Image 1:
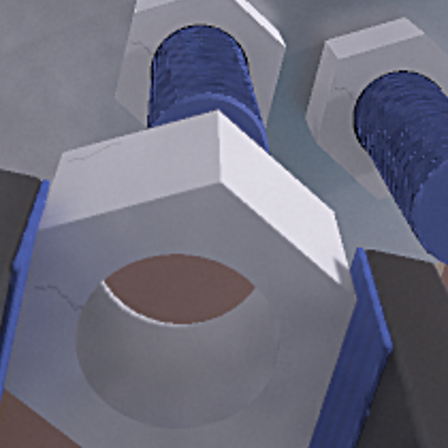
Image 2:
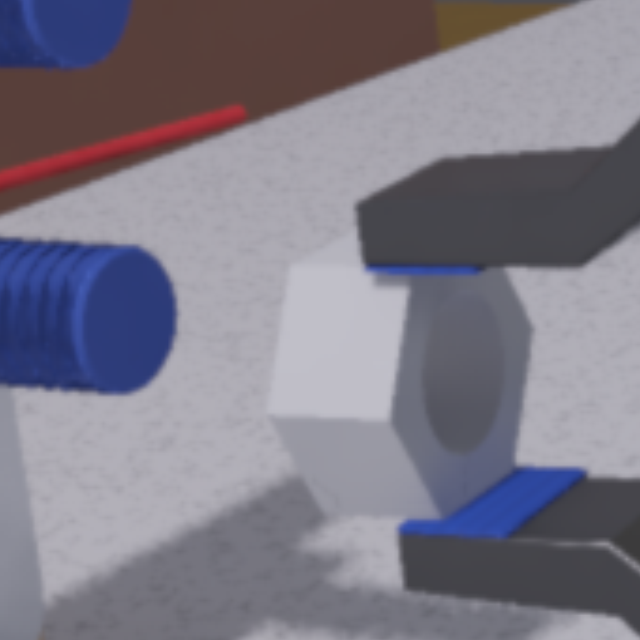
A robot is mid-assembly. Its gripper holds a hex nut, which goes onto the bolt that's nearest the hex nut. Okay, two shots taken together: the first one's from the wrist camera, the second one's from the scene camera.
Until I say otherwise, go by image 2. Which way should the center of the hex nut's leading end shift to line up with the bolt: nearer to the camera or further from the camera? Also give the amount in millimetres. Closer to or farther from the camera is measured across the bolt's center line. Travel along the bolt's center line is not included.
2 mm nearer
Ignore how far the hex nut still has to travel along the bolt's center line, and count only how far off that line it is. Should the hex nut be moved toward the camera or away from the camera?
toward the camera
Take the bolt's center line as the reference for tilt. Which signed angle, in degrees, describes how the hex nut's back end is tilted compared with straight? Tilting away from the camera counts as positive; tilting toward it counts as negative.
+6°
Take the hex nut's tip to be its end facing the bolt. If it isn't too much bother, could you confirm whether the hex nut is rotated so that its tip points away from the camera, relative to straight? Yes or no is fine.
No
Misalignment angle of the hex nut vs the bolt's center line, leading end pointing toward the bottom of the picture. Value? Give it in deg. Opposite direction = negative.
2
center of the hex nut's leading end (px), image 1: (181, 249)
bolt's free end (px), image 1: (207, 155)
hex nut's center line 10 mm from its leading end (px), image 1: (178, 301)
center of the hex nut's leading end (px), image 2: (344, 367)
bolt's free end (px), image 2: (131, 321)
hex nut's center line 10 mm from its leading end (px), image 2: (414, 370)
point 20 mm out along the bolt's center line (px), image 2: (254, 330)
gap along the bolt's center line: 33 mm
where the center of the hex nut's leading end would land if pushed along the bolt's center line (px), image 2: (137, 350)
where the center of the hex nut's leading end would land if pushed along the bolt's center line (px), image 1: (180, 151)
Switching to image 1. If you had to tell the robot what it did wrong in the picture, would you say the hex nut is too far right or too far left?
I'd say it's too far left.
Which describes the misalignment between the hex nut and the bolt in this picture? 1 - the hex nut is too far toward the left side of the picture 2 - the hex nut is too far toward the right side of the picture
1
